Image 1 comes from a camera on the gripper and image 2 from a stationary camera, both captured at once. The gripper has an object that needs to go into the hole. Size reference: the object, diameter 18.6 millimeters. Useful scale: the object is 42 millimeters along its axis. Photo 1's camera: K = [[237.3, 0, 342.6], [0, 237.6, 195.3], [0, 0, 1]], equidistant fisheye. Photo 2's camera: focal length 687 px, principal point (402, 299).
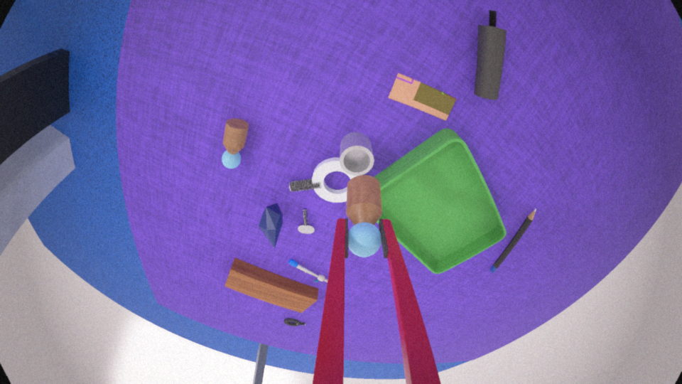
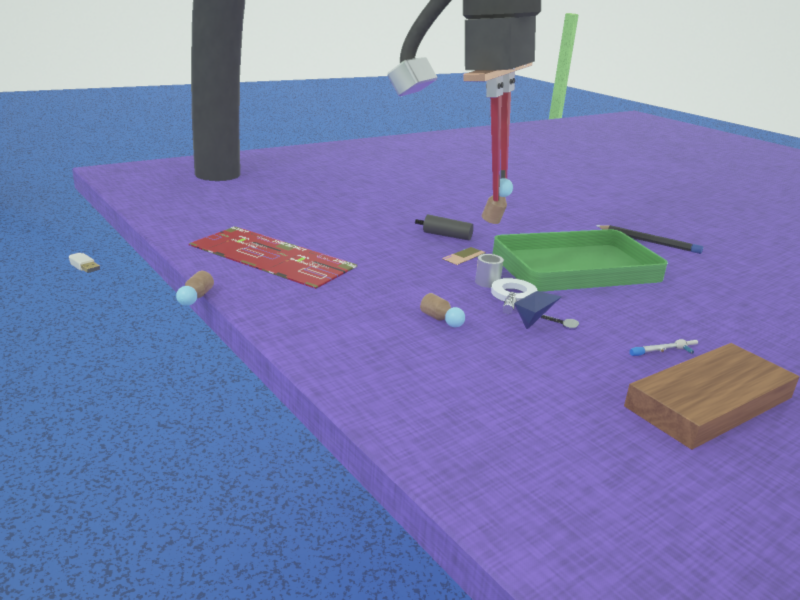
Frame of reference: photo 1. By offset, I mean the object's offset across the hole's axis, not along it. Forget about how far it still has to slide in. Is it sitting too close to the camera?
Yes
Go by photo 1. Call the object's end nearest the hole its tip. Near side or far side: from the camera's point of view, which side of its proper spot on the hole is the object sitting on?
Near side
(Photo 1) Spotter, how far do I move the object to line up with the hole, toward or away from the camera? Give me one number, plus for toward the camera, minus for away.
-6 mm
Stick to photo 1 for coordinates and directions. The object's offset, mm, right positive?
3 mm
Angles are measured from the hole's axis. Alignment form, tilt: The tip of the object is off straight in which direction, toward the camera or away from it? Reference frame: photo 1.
The tip is off straight by 14.8° toward the camera.
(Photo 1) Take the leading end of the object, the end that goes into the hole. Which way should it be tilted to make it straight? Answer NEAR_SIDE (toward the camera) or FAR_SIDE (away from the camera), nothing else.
FAR_SIDE
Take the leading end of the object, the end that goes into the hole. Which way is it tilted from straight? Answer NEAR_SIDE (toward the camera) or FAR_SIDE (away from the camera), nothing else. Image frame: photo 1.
NEAR_SIDE
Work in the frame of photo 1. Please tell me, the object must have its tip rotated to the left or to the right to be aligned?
To the left.
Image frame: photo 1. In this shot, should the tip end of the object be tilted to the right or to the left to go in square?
It should be tilted to the left.
